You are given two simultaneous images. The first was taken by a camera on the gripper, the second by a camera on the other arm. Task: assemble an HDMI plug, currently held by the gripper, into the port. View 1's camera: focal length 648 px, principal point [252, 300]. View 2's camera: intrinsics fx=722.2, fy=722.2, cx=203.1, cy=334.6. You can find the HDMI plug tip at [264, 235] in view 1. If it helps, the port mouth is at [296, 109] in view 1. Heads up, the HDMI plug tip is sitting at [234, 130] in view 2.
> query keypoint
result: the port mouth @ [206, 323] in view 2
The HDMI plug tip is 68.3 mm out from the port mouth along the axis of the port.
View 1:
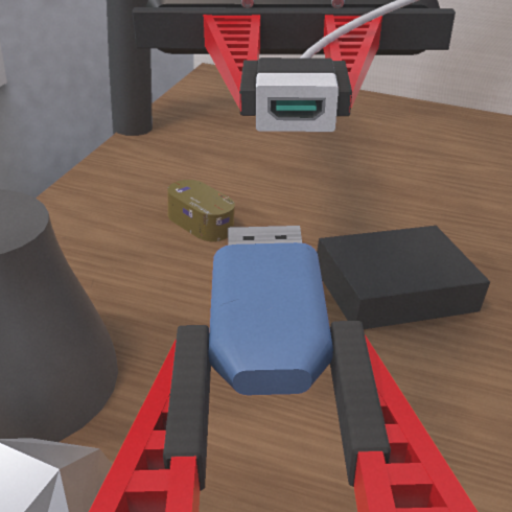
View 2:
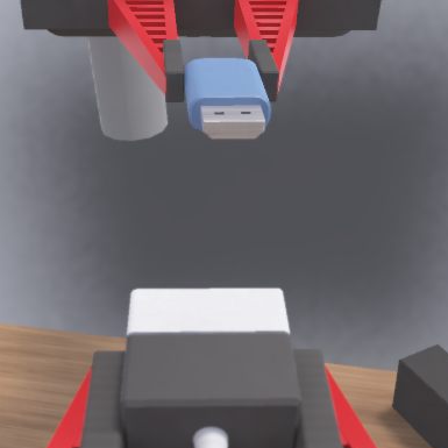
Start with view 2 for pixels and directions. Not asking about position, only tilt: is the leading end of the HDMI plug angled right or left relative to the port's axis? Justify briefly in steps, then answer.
Leading end at [234, 130]
30 mm back along its center line: [222, 82]
If it were straight, that would be at [228, 82]
The difference has a component of 5.7 px left
At about 3.87 px/mm, that's 5.7 / 3.87 = 1.5 mm
Its rear end leans asin(1.5 / 30) = 3° that way, so its leading end points right
Answer: right
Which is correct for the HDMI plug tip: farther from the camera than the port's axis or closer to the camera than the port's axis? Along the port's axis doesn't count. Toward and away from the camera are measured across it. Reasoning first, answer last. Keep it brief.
View 2: leading end at [234, 130], port at [206, 323]
View 1: leading end at [264, 235], port at [296, 109]
Let g be the gap along the axis, d the offset away from view 2's camera, and s the offset to the right in view 2
s ≈ 7.8 mm
In view 2 it looks 43.6 mm out along the axis: 0.62 g - 0.78 d + 0.04 s = 43.6
In view 1 it looks 23.6 mm out along the axis: 0.38 g + 0.91 d - 0.16 s = 23.6
Solving: g = 68.3 mm, d = -1.2 mm
Answer: closer
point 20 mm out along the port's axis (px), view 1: [297, 139]
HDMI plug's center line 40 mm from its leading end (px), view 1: [272, 380]
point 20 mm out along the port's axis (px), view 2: [204, 253]
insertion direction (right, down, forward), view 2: [0.02, 0.63, -0.77]
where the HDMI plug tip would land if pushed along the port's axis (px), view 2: [256, 314]
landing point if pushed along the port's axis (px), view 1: [268, 103]
